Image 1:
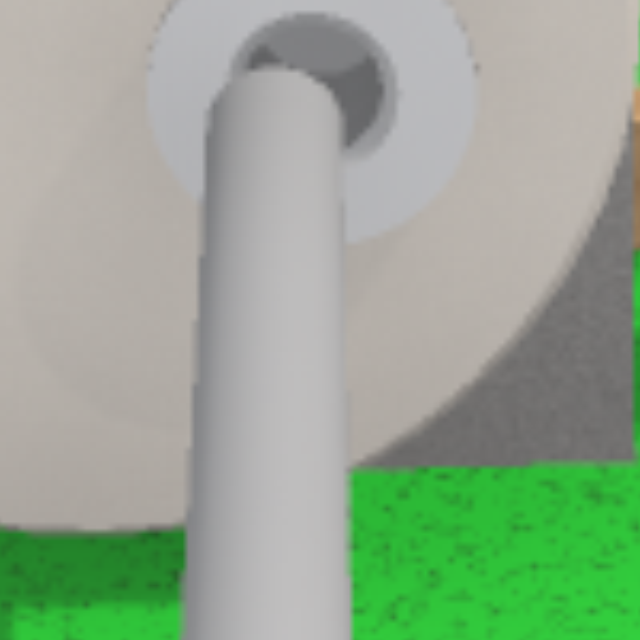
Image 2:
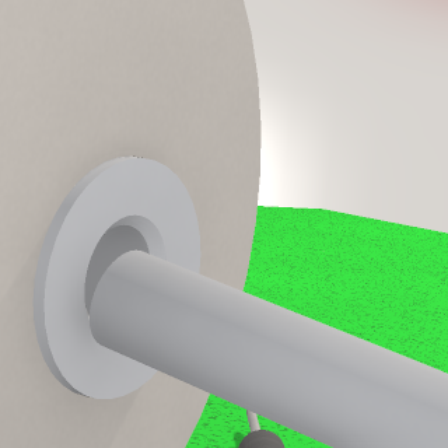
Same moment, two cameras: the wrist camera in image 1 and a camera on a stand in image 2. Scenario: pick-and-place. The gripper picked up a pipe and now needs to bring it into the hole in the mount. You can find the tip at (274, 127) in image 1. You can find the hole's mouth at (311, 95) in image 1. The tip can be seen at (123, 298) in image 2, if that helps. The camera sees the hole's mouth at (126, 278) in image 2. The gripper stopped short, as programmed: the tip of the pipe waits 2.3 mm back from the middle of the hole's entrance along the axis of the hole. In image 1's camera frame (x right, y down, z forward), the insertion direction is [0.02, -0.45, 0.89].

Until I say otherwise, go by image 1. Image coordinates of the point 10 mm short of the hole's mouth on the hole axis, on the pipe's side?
(307, 140)

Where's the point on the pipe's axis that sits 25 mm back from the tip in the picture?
(271, 293)

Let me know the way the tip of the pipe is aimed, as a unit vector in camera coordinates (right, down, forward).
[-0.02, -0.58, 0.81]

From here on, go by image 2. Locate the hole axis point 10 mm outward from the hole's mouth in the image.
(197, 293)

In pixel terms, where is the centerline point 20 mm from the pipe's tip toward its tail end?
(269, 360)

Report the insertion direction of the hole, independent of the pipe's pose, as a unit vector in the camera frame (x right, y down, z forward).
[-0.84, -0.10, 0.54]

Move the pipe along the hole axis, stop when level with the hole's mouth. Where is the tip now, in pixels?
(107, 295)

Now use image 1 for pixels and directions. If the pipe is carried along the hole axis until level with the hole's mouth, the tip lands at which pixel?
(276, 116)

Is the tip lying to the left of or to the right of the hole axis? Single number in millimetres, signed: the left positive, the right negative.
+2.7

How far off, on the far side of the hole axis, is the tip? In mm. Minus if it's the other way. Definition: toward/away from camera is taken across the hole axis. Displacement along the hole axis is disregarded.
+2.2

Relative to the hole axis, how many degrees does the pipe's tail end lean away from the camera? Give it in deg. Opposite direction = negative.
+8

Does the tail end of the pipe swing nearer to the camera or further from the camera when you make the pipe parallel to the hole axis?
Nearer

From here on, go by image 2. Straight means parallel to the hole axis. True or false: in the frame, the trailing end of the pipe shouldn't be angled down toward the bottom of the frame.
True

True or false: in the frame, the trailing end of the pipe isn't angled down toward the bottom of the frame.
False
